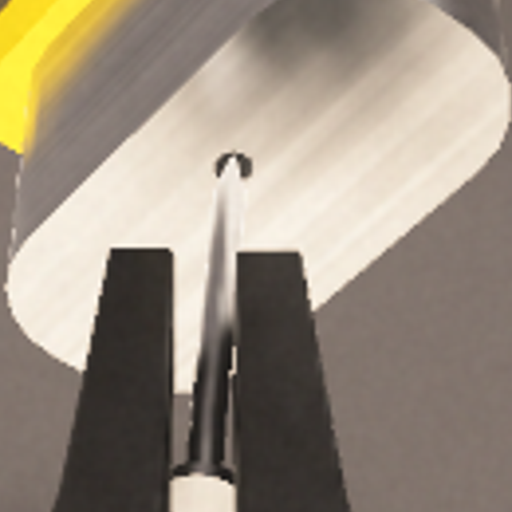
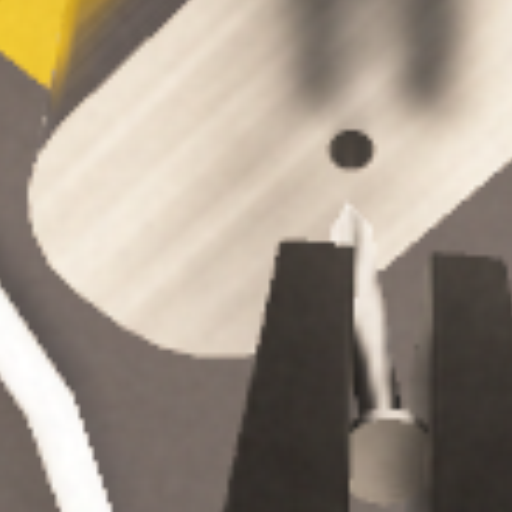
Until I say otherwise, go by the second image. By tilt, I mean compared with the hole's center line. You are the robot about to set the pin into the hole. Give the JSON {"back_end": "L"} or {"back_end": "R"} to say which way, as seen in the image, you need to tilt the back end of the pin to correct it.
{"back_end": "L"}
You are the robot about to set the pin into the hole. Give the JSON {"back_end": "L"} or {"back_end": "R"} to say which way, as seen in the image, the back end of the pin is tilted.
{"back_end": "R"}
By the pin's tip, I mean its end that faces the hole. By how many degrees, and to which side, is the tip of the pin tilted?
4° to the left
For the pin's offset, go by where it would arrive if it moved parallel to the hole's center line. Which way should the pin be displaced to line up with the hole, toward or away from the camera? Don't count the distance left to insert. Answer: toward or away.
toward
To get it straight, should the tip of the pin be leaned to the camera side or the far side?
Lean it 6° to the camera side.
